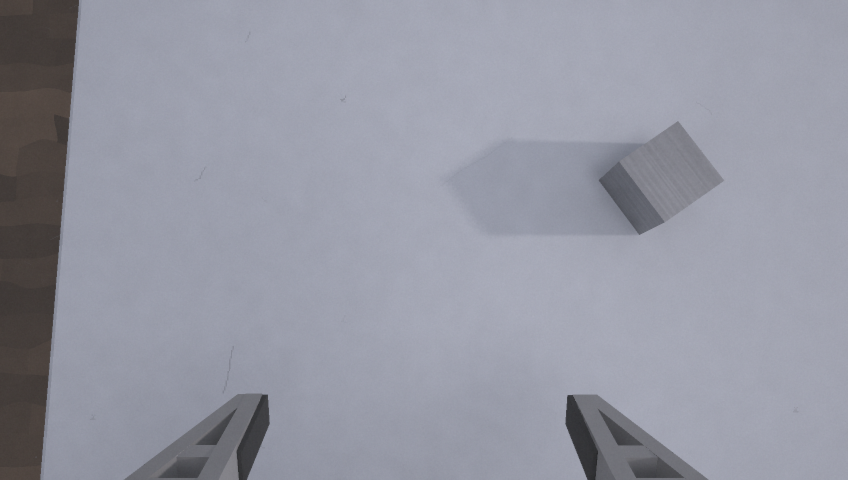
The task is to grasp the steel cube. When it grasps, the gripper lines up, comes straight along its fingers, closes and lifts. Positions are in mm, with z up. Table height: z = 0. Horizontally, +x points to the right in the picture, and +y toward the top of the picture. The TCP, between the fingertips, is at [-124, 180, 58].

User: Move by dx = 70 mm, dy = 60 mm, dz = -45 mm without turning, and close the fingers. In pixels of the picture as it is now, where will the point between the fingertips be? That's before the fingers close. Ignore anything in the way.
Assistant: [659, 180]

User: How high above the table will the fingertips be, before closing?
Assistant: 12 mm

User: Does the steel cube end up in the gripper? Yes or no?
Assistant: Yes
